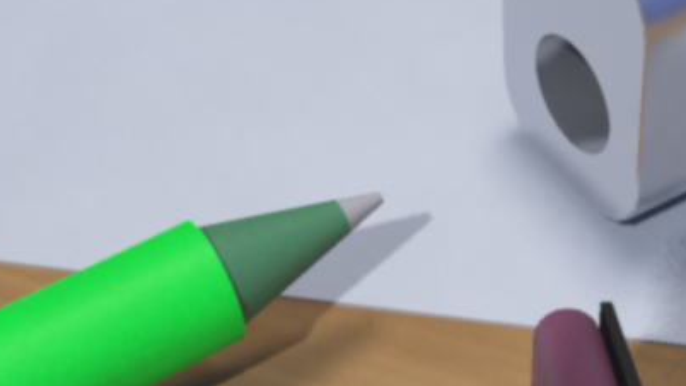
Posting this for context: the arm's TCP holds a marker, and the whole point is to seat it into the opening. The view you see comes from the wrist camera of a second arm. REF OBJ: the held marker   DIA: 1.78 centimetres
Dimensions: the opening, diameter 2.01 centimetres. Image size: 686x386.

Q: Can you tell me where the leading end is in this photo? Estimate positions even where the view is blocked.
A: (380, 197)
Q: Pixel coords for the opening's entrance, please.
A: (571, 94)
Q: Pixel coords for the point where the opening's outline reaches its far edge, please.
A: (546, 105)
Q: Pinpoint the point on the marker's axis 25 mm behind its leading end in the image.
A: (225, 274)
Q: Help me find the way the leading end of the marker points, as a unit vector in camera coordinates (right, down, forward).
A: [0.85, -0.39, 0.37]
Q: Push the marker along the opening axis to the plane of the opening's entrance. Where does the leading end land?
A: (585, 107)
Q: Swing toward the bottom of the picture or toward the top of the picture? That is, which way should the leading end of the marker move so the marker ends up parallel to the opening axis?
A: down
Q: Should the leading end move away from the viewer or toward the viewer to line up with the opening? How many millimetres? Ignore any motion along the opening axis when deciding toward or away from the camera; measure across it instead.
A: away, 2.6 mm
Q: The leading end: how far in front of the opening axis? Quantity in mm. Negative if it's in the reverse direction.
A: +2.6
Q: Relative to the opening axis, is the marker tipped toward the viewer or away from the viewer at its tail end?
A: toward
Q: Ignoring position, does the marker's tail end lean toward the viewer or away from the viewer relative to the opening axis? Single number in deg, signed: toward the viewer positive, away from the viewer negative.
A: +2.3
